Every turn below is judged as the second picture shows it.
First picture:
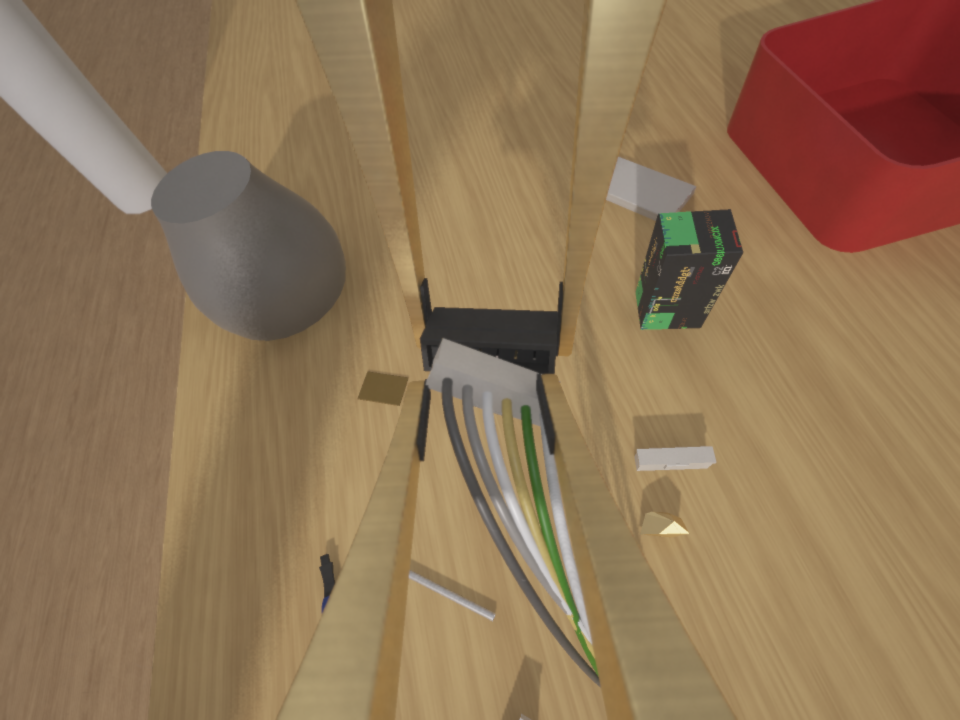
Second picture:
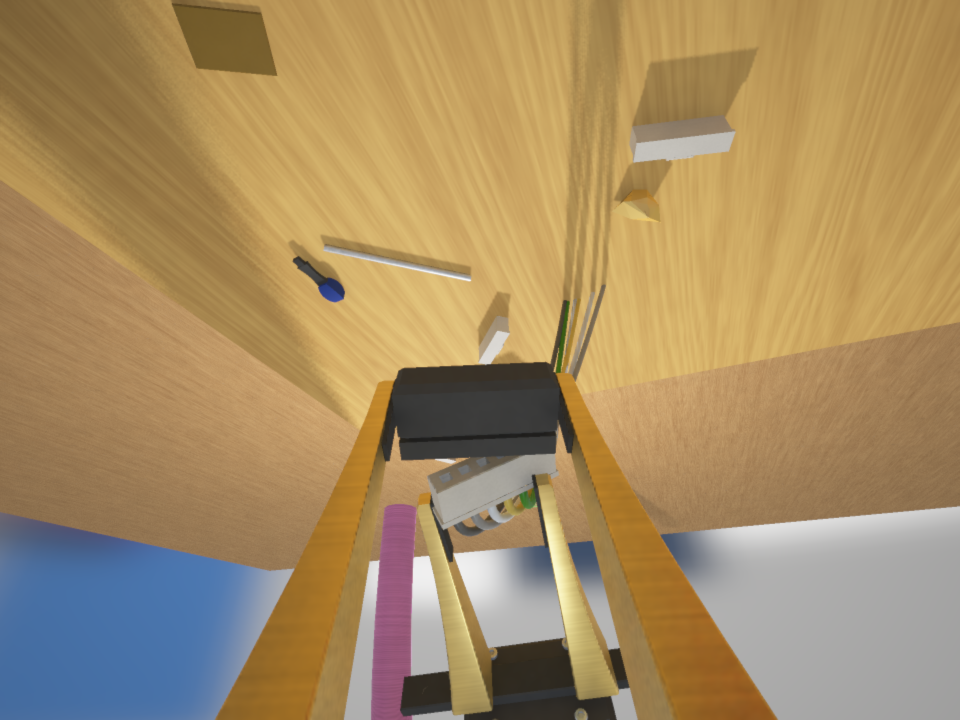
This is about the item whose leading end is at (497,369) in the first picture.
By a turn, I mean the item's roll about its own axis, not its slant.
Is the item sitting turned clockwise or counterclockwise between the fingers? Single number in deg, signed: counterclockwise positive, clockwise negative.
25
